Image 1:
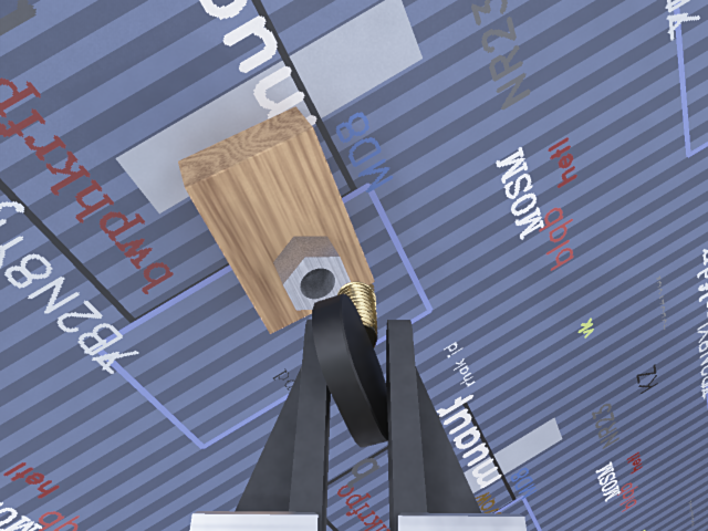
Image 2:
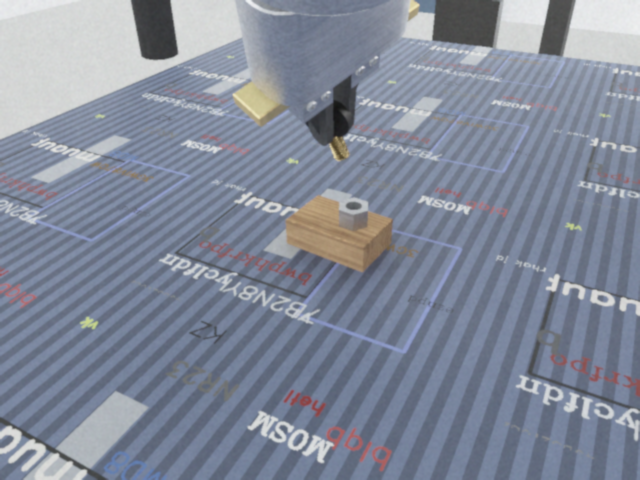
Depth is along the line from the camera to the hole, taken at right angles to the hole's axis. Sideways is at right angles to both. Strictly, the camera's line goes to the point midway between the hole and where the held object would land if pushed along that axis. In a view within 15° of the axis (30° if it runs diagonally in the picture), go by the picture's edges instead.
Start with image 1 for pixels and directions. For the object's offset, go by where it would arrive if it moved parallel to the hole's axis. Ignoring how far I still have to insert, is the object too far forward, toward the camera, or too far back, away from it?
It's too far forward.
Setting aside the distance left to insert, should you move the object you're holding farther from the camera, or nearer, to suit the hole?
Farther
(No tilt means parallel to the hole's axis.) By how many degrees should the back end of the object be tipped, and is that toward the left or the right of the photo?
16.1°, toward the right.
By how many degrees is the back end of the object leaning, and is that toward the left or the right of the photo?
16.1°, toward the left.
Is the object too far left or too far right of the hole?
right
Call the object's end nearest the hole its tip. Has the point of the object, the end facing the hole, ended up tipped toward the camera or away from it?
Away from it
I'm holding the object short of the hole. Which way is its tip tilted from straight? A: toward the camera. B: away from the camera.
B
